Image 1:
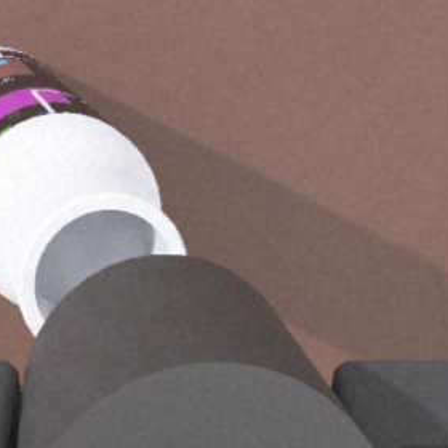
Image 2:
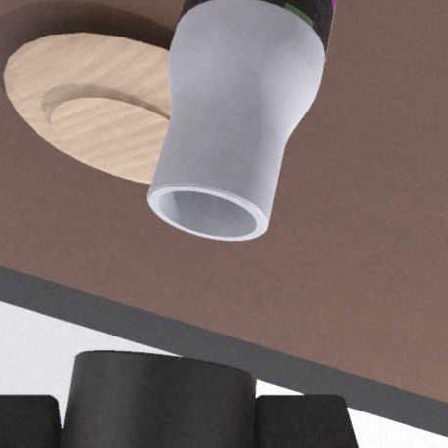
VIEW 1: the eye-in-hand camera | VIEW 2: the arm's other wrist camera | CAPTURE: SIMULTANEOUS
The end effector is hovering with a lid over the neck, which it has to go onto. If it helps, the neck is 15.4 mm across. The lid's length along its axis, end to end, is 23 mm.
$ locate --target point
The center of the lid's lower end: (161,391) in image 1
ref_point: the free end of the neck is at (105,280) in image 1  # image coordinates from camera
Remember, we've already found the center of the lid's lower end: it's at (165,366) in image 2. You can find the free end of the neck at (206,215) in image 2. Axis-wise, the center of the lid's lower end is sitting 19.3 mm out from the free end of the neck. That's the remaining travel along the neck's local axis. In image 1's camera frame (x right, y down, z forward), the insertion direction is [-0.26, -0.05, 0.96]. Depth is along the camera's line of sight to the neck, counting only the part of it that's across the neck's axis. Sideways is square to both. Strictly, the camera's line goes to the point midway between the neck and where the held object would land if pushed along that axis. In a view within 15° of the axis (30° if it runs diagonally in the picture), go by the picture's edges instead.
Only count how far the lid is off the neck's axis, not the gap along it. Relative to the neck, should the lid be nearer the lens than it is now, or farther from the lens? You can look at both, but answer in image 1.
Nearer
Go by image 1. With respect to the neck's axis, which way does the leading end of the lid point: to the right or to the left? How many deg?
right, 5.5°
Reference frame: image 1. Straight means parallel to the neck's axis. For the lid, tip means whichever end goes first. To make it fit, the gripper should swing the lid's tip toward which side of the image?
Left
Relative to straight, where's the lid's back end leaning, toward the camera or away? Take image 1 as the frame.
It's leaning toward the camera.
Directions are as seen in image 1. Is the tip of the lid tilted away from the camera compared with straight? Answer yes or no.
yes
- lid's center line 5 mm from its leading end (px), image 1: (169,419)
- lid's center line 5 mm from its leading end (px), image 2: (159,415)
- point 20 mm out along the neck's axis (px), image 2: (164,376)
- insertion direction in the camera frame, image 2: [0.26, -0.86, 0.44]
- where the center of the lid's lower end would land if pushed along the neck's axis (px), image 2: (205,208)
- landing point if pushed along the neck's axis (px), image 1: (107,301)
